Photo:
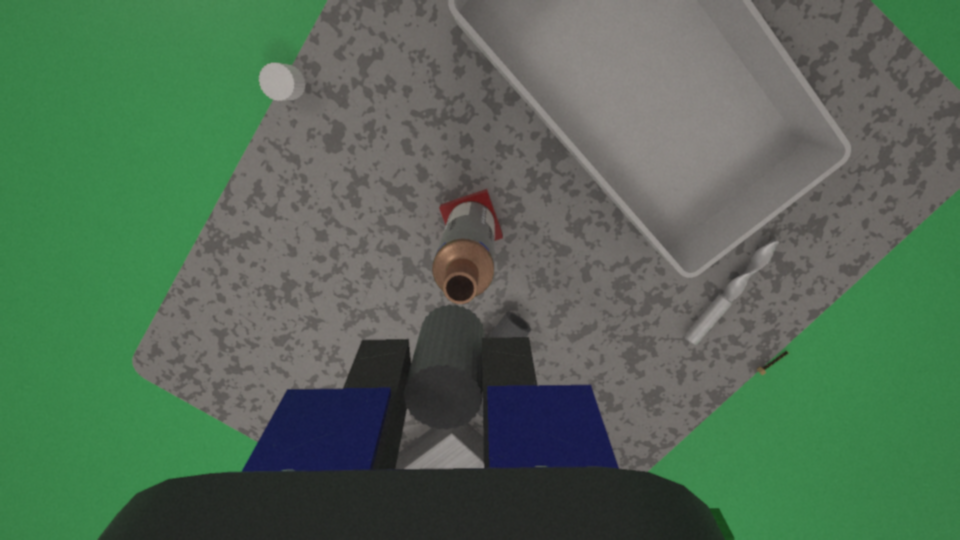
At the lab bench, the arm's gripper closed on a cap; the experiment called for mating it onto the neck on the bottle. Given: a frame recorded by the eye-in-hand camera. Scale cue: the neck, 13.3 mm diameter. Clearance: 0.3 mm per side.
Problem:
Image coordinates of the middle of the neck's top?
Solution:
(459, 288)
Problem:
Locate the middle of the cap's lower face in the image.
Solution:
(452, 332)
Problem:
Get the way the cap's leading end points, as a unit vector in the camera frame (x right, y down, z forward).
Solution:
[0.03, -0.39, 0.92]
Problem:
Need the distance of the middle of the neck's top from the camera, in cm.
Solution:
18.5 cm
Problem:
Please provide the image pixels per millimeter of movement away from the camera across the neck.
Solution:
2.4
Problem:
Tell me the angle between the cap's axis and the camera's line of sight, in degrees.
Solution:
31
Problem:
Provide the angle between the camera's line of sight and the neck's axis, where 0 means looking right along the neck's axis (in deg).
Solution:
23
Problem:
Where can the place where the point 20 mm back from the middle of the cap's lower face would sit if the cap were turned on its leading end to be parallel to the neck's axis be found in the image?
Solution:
(446, 369)
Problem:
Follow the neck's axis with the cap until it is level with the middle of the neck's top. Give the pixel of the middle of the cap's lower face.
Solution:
(461, 279)
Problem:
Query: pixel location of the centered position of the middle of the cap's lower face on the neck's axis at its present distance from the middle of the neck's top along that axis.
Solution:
(450, 343)
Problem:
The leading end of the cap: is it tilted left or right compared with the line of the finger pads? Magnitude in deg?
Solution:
2 degrees right
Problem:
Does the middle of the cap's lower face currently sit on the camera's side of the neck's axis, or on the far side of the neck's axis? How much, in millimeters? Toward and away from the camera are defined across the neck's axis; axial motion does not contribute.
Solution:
3.6 mm to the camera's side
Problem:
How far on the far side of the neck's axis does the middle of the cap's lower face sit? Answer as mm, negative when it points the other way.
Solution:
-3.6
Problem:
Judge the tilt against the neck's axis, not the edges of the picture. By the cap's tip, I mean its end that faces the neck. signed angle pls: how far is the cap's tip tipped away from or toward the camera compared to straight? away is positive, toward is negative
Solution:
-3°
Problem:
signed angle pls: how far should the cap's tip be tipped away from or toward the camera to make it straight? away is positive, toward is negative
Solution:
+3°
